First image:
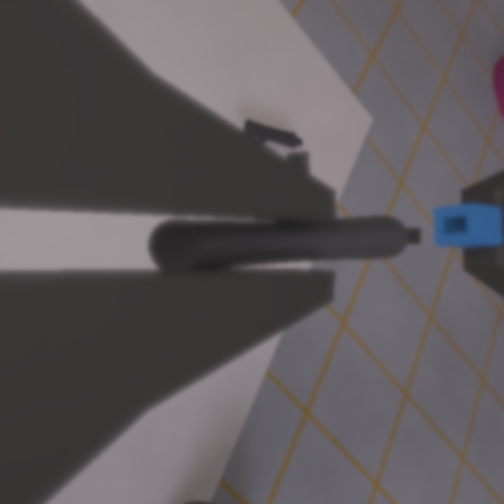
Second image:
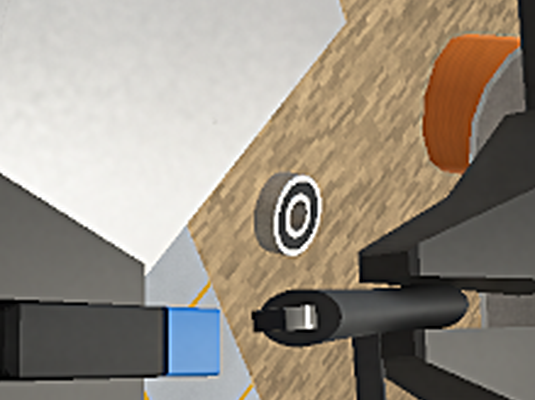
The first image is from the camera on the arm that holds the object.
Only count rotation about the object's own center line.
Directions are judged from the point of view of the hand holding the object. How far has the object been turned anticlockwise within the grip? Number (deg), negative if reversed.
1

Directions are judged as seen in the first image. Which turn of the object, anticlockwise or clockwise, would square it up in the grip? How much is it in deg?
Clockwise, 1°
